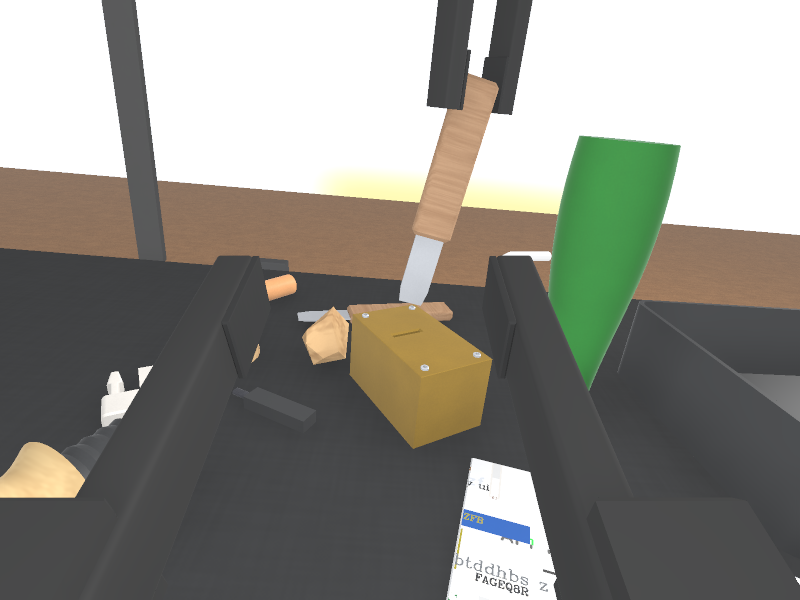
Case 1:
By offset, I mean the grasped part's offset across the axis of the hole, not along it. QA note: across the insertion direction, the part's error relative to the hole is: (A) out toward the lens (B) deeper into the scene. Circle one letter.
B
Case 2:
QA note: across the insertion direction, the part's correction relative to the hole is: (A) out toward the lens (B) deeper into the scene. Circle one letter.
A
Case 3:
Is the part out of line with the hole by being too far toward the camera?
No
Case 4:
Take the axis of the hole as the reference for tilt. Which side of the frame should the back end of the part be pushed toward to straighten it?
Left
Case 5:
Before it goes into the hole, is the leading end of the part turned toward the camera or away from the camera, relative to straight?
toward
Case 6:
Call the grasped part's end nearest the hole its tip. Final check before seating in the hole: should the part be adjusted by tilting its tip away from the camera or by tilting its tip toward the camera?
It should be adjusted by tilting its tip 8° away from the camera.
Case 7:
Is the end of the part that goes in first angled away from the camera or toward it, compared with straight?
toward
